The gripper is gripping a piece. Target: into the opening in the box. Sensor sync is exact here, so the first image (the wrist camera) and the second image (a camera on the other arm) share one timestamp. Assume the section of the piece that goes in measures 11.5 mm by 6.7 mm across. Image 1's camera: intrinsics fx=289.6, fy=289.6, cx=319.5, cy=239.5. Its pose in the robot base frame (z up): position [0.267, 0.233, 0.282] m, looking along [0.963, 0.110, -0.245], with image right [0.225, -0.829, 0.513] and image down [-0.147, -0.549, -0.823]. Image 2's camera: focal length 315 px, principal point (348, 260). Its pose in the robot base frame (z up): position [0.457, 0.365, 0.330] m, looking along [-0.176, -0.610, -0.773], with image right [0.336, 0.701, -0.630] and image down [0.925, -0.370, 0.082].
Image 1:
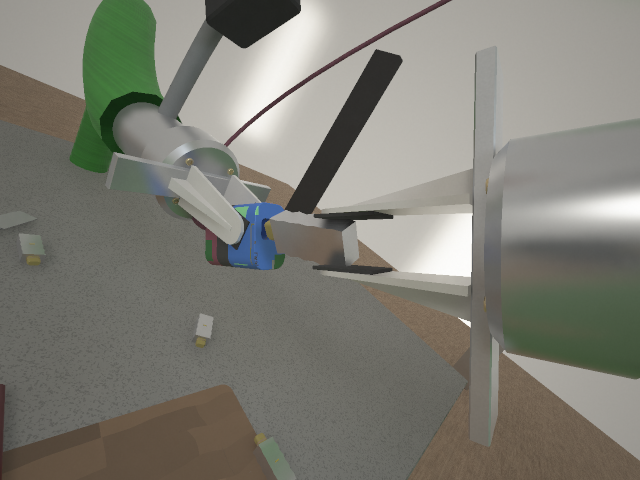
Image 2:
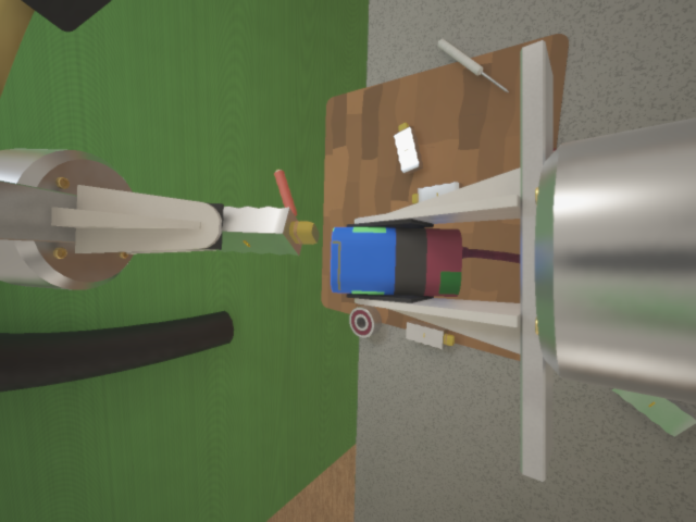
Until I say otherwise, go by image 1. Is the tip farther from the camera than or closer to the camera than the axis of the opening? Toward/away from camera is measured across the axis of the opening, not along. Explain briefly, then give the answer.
Image 1: tip at (269, 229), opening at (266, 229)
Image 2: tip at (315, 233), opening at (336, 249)
Let g be the gap along the axis, d the offset away from image 1's camera, and s the offset downward in image 1
s ≈ 0.0 mm
In image 1 it looks 1.6 mm out along the axis: 0.7 g + 0.72 d = 1.6
In image 2 it looks 9.1 mm out along the axis: 0.99 g + 0.01 d - 0.13 s = 9.1
Solving: g = 9.3 mm, d = -6.8 mm
=> closer
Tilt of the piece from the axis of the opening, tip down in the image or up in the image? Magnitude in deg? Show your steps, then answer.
Tip at (269, 229)
50 mm back along its center line: (344, 244)
If it were straight, that would be at (347, 228)
The difference has a component of 15.8 px down in the image
At about 2.19 px/mm, that's 15.8 / 2.19 = 7.2 mm
Its back end leans asin(7.2 / 50) = 8° that way, so its tip points up in the image
=> up, 8°
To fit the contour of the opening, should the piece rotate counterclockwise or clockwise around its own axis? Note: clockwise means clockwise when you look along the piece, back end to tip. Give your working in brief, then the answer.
Across its tip, its midline runs from (267, 221) to (271, 236)
Matched to the opening, that would run from (270, 220) to (268, 237)
So it's rolled about 26° counterclockwise
=> clockwise
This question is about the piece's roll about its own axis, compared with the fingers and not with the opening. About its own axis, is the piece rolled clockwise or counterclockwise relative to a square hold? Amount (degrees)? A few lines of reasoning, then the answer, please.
Across its tip, its midline runs from (267, 221) to (271, 236)
Square in the fingers, that would run from (270, 220) to (268, 237)
So it's rolled about 26° counterclockwise
=> counterclockwise, 26°
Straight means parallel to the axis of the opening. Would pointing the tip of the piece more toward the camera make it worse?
No
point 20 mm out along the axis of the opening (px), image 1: (291, 228)
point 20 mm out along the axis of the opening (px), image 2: (290, 248)
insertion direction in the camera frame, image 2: [0.99, 0.03, -0.10]
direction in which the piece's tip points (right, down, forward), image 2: [0.97, 0.05, -0.24]
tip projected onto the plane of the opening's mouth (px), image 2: (337, 233)
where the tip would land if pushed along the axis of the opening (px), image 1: (257, 229)
